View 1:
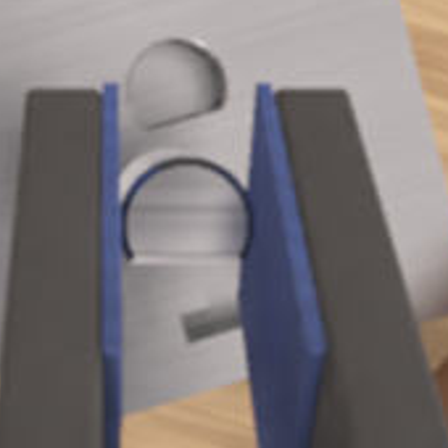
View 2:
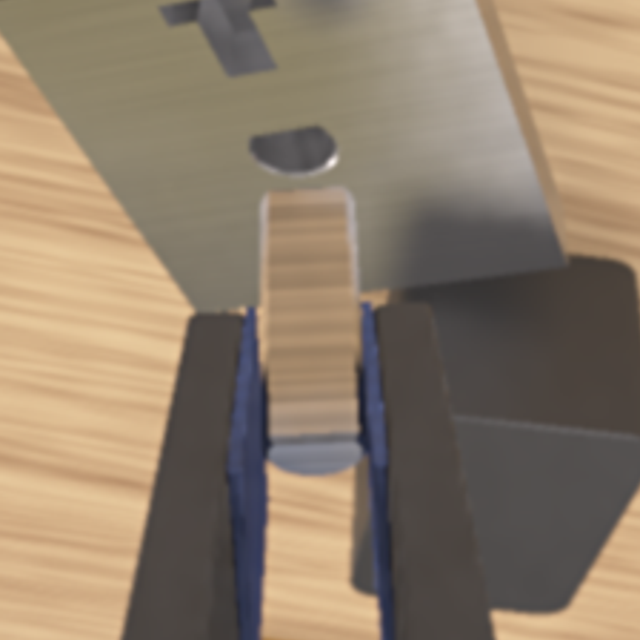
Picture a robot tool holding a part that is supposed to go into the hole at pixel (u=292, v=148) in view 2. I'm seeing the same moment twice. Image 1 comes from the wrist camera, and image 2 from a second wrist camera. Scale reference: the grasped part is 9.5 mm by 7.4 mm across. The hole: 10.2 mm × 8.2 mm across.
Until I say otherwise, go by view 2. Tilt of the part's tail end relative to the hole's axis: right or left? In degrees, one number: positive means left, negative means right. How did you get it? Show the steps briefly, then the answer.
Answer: Tip at x=307, y=200
20 mm back along its center line: x=313, y=378
If it were straight, that would be at x=292, y=378
The difference has a component of 20.5 px right
At about 10.86 px/mm, that's 20.5 / 10.86 = 1.9 mm
Its tail end leans asin(1.9 / 20) = 5° that way, so its tip points left
Answer: -5
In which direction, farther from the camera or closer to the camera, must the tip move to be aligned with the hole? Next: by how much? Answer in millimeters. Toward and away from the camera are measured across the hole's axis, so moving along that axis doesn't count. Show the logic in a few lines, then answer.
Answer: Tip at x=307, y=200, hole at x=292, y=148
Gap along the axis ≈ 15.2 mm
Pushed straight in, it lands at x=317, y=89
Its miss has a component of 60.8 px closer to the camera
Scale that way ≈ 5.67 px/mm
Offset = 60.8 / 5.67 = 10.7 mm
Answer: 10.7 mm farther
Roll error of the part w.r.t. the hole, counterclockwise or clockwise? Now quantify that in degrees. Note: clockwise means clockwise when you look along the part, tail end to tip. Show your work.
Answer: Across its tip, its midline runs from x=268, y=202 to x=347, y=198
Matched to the hole, that would run from x=270, y=209 to x=345, y=192
So it's rolled about 16° clockwise
Answer: 16 degrees clockwise
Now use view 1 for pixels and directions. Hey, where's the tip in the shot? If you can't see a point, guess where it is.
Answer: x=166, y=200
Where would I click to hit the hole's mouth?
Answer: x=177, y=89
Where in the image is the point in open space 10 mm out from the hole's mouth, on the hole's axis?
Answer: x=194, y=86
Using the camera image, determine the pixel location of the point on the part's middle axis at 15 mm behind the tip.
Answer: x=176, y=212
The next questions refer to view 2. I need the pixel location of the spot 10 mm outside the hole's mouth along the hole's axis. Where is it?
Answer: x=285, y=218
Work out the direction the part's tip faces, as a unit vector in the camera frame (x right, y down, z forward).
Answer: [-0.03, -0.69, 0.72]
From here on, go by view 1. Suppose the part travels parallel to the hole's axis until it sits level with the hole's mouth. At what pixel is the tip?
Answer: x=145, y=191
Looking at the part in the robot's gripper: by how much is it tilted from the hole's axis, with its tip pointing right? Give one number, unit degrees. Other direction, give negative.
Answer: 5
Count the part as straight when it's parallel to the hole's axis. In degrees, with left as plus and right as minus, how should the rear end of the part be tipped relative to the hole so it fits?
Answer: -5°
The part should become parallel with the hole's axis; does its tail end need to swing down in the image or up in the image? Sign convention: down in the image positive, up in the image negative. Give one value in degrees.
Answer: 0
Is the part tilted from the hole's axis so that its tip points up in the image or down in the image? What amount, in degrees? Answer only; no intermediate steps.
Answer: 0 degrees
